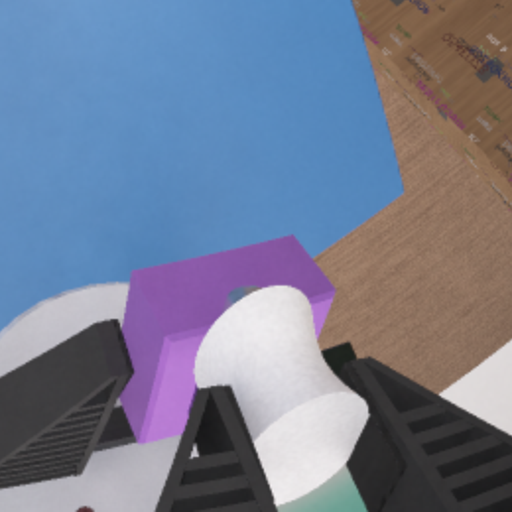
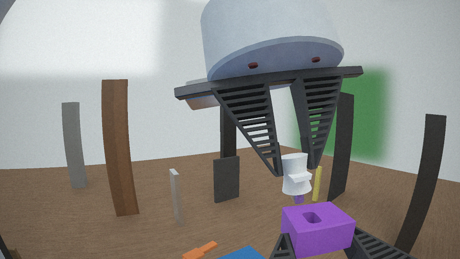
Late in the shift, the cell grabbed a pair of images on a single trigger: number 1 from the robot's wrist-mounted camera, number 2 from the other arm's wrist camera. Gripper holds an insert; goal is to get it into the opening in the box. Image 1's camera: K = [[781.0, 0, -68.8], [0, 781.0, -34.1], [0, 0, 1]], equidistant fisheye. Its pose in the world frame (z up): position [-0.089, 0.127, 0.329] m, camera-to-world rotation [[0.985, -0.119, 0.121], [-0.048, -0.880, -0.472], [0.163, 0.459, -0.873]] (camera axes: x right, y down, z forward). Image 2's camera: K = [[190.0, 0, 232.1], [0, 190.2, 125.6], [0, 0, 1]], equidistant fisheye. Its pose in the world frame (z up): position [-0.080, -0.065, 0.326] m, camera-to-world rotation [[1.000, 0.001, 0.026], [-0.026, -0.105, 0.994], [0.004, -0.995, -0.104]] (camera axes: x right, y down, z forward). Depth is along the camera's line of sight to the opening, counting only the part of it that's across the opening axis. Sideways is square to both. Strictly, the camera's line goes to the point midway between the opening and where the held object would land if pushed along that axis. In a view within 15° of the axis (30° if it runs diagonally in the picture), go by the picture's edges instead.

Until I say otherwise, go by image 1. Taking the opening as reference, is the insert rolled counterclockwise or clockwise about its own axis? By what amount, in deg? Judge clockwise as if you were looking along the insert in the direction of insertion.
4 degrees clockwise
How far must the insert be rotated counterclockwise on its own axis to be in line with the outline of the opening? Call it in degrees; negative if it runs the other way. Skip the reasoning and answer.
4
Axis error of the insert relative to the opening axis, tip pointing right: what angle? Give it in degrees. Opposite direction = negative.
5
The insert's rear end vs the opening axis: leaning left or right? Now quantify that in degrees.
5 degrees left
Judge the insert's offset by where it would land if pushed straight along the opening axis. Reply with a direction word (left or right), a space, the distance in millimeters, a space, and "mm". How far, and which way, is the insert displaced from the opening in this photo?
right 9.7 mm
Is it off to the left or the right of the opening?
right
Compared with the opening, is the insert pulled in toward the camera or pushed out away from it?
Pulled in
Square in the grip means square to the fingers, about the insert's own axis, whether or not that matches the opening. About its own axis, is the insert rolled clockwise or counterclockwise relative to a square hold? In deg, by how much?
4 degrees clockwise
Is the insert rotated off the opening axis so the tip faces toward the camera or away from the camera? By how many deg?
7 degrees away
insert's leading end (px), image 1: x=238, y=313
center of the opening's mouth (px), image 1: x=211, y=393
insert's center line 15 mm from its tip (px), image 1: x=270, y=384
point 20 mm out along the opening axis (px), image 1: x=260, y=485
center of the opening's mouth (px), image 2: x=311, y=217
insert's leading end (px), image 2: x=297, y=200
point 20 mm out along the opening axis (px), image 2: x=315, y=179
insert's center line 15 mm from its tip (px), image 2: x=295, y=176
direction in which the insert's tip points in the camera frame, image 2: [0.15, 0.99, -0.07]
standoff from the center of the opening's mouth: 1.3 mm
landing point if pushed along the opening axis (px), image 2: x=297, y=202
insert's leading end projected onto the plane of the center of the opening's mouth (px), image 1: x=234, y=307
